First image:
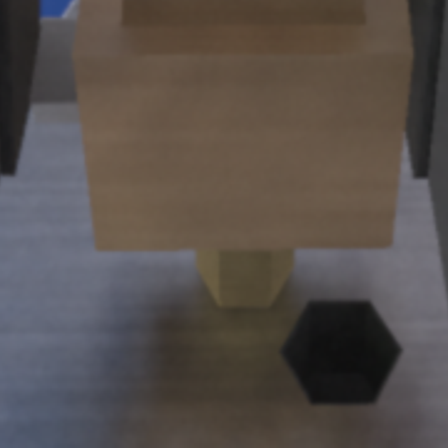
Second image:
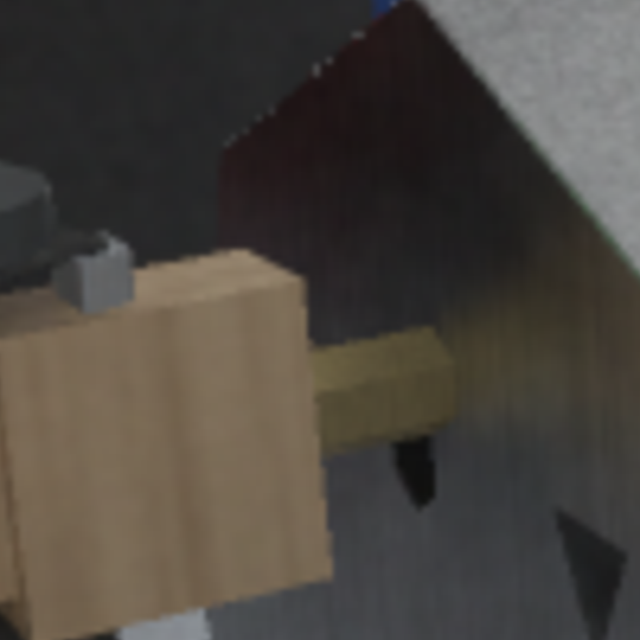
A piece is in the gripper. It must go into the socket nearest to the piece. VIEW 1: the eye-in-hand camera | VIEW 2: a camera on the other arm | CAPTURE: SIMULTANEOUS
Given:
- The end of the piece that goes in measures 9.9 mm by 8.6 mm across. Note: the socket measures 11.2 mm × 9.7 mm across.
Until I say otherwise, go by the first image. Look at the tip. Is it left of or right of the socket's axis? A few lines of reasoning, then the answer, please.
Tip at (245,269), socket at (341,351)
Gap along the axis ≈ 0.3 mm
Pushed straight in, it lands at (245,270)
Its miss has a component of 97.2 px left
Scale that way ≈ 10.17 px/mm
Offset = 97.2 / 10.17 = 9.6 mm
Final answer: left

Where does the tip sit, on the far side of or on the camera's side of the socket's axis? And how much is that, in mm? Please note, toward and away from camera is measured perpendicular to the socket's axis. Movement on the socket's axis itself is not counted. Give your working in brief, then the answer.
The first image: tip at (245,269), socket at (341,351)
The second image: tip at (437,378), socket at (412,452)
Let g be the gap along the axis, d the offset away from the first image's camera, and s the offset to the right in the first image
s ≈ -9.6 mm
In the first image it looks 6.7 mm out along the axis: 0.45 g + 0.89 d + 0.06 s = 6.7
In the second image it looks -3.5 mm out along the axis: 0.94 g - 0.32 d + 0.12 s = -3.5
Solving: g = 0.2 mm, d = 8.1 mm
Final answer: 8.1 mm to the far side

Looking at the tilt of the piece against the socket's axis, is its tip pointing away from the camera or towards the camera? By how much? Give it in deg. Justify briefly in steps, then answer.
If it were straight, the piece would be seen about 30° from end-on
It's seen about 31° from end-on
Its back end leans 31 - 30 = 1° away from the camera, so its tip points towards the camera
Final answer: 1 degree towards
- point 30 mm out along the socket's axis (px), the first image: (352,172)
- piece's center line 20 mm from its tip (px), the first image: (245,147)
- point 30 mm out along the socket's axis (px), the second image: (103,515)
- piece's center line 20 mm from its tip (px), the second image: (228,423)
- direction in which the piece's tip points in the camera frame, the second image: [0.91, -0.18, 0.37]
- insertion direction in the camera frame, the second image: [0.92, -0.17, 0.34]
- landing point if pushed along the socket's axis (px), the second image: (440,378)

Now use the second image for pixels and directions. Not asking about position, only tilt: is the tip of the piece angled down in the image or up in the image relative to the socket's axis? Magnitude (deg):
1 degree up
